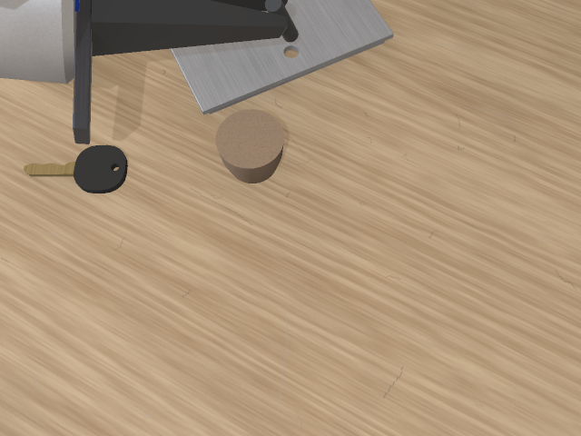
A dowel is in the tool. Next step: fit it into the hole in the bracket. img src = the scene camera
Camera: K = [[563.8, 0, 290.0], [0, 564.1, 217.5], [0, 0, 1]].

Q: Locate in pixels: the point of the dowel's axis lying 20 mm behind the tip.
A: (280, 16)
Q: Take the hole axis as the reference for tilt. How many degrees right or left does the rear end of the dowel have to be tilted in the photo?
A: 14° right.
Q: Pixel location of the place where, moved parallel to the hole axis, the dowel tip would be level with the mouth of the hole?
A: (291, 51)
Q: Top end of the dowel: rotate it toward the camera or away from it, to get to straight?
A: Away
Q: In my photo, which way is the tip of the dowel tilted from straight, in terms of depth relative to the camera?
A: Away from the camera
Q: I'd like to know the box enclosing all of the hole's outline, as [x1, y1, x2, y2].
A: [283, 45, 298, 57]
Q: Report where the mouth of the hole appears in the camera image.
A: (291, 51)
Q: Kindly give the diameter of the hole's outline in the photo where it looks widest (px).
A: 15 px
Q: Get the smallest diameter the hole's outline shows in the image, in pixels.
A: 12 px
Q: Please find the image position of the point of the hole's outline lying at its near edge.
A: (291, 57)
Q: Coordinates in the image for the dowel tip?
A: (290, 34)
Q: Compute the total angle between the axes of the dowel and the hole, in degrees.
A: 21°
